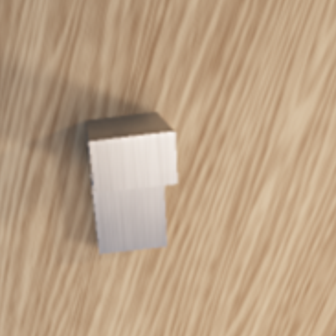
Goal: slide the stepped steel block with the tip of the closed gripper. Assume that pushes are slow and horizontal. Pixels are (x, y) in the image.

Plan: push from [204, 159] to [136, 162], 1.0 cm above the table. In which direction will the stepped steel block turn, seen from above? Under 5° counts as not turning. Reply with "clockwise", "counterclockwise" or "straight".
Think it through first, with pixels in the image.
In the image, it goes mostly left.
The center of mass is at [128, 168]. Projected to the push's height, it's at [126, 162].
The push's line passes through the center of mass.
Pushing left, through the center of mass, slides it with almost no turn.
Answer: straight
